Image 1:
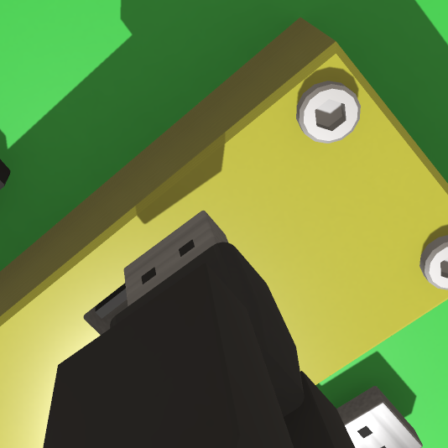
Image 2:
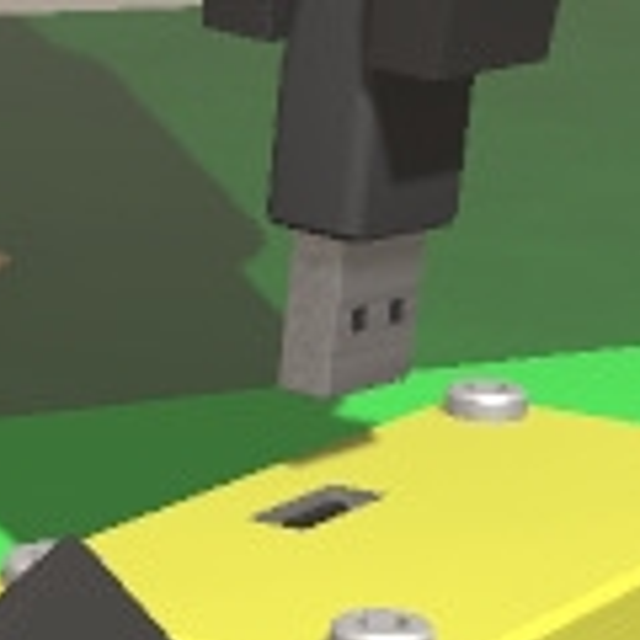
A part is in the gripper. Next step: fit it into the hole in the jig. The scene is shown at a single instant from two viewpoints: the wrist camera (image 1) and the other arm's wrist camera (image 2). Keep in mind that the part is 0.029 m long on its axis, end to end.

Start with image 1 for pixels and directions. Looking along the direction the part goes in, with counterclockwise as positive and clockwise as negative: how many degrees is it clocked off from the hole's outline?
-2.6°
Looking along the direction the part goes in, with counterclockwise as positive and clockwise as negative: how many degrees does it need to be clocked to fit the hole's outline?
2.6°
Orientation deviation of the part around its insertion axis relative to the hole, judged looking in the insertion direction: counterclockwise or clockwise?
clockwise
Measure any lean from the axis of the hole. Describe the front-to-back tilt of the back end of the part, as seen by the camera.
Leaning away from the camera
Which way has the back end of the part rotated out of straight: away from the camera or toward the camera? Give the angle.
Away from the camera, 2.0°
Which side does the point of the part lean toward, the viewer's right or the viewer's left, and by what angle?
The viewer's left, 3.9°
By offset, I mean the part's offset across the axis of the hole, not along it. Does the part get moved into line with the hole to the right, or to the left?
left
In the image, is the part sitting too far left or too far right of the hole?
Right
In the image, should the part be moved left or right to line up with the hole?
Left
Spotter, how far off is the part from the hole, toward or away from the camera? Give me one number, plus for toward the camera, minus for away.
+10 mm
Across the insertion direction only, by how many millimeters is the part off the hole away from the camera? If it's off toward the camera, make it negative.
-10 mm
